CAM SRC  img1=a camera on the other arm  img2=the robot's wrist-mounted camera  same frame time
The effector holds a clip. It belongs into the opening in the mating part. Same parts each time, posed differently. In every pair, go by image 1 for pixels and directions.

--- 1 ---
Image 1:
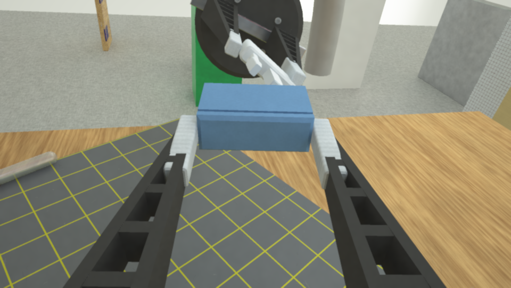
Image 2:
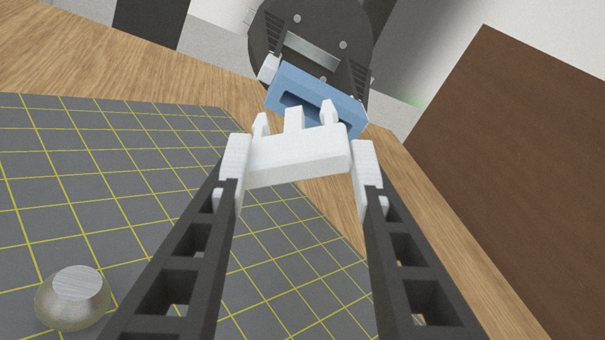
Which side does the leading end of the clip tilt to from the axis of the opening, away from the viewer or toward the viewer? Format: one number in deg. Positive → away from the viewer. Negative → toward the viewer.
-7.1
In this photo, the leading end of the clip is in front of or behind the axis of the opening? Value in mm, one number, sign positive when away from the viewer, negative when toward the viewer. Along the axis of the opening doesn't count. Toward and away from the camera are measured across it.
1.0
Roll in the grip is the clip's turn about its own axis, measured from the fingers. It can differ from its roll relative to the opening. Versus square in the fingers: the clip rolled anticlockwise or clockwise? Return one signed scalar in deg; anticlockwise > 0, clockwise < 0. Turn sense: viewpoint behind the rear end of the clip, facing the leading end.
16.1
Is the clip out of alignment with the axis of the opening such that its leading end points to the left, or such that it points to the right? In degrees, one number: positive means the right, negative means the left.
5.0
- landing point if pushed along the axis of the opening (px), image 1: [277, 101]

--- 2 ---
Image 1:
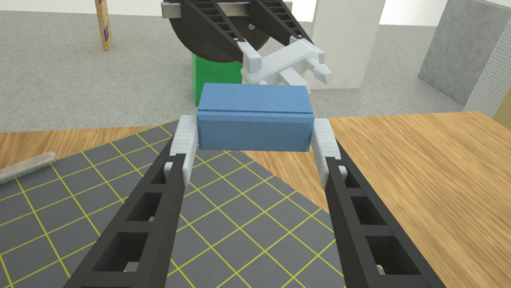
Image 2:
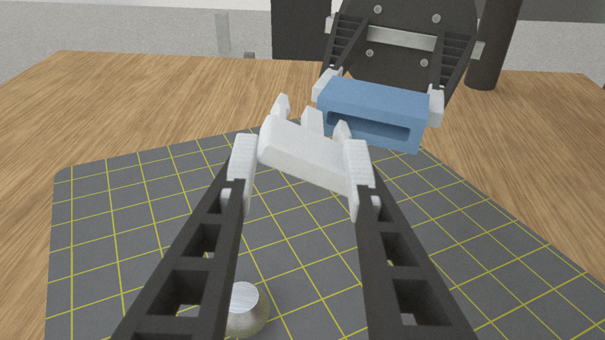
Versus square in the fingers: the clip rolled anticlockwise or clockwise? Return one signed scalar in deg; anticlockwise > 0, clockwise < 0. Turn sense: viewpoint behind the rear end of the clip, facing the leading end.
-22.8
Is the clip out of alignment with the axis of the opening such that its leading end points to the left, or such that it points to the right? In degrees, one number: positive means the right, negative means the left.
17.4
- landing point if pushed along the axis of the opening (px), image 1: [304, 96]

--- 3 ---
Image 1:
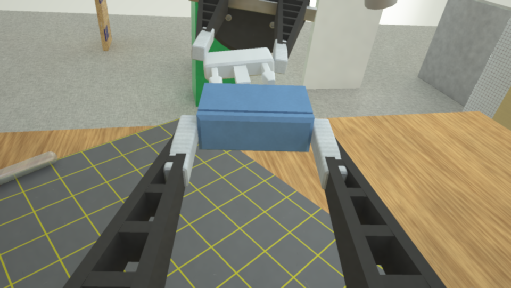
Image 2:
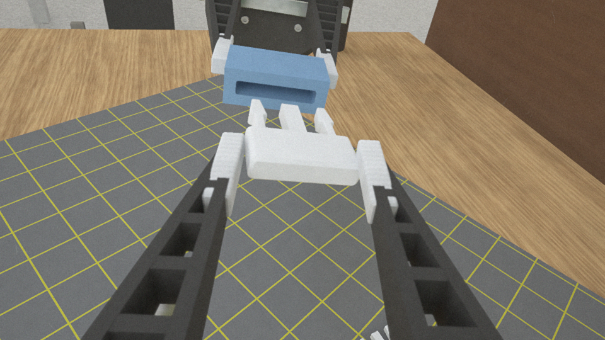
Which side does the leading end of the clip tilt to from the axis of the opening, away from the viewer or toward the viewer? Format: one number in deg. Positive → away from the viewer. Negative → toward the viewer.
-0.5
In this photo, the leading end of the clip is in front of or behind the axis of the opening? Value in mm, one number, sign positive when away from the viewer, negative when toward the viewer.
0.3
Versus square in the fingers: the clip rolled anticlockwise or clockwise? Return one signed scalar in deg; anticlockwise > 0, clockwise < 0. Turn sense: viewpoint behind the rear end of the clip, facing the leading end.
-10.8
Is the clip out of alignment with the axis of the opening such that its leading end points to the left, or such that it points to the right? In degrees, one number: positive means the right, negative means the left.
7.4
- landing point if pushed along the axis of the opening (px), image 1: [243, 101]
